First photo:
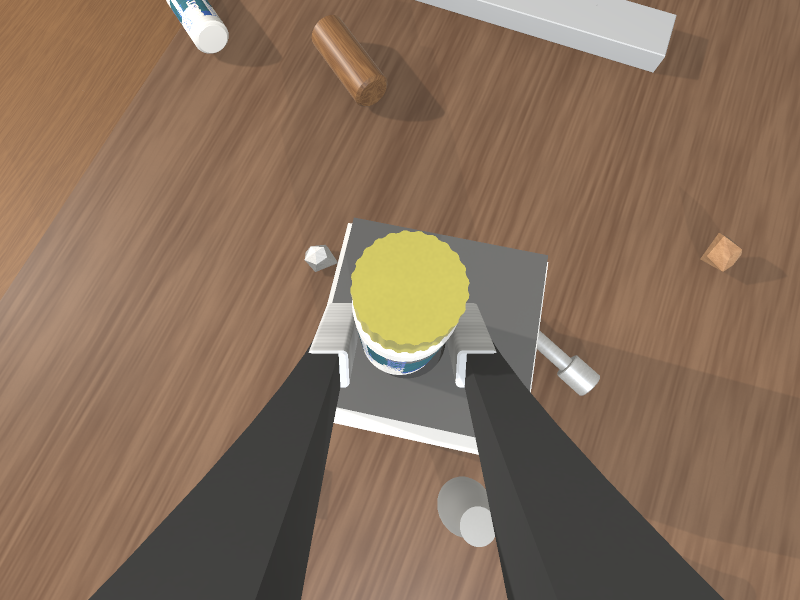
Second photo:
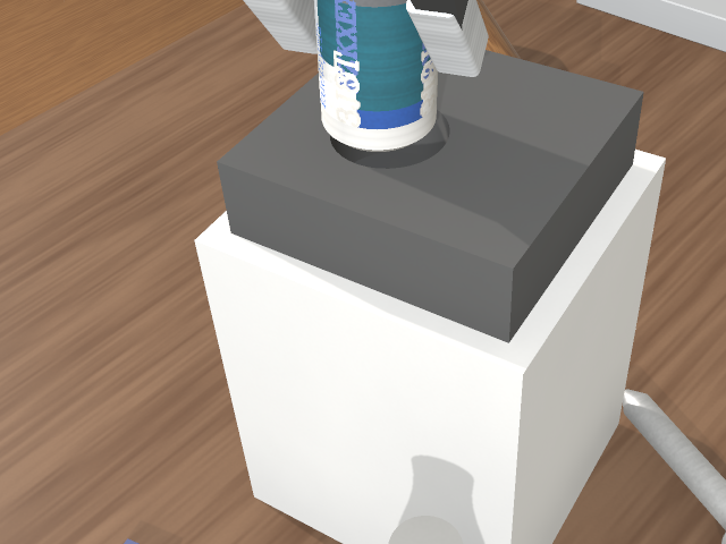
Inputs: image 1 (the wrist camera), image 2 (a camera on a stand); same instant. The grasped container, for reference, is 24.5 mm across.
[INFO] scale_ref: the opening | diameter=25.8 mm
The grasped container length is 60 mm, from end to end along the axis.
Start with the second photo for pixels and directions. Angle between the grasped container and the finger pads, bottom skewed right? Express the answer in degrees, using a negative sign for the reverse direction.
-2

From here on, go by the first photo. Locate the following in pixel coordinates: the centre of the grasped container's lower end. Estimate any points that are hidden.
(399, 337)

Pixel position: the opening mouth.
(406, 338)

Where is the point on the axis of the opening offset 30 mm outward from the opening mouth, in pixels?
(408, 320)

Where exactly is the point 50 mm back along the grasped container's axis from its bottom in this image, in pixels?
(407, 299)

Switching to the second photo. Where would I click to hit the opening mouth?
(389, 131)

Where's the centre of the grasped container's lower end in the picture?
(379, 122)

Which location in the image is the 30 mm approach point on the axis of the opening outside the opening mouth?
(383, 5)

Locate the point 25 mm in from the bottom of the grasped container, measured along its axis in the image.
(377, 19)

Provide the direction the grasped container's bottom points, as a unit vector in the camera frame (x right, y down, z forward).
[0.02, 0.72, 0.69]

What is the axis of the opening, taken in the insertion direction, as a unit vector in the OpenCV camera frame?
[0.06, 0.73, 0.69]

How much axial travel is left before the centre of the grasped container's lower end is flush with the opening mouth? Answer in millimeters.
1.7 mm

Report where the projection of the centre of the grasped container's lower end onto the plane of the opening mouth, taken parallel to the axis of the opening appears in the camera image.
(379, 129)

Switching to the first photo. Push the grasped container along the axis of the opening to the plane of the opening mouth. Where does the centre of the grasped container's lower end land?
(399, 338)
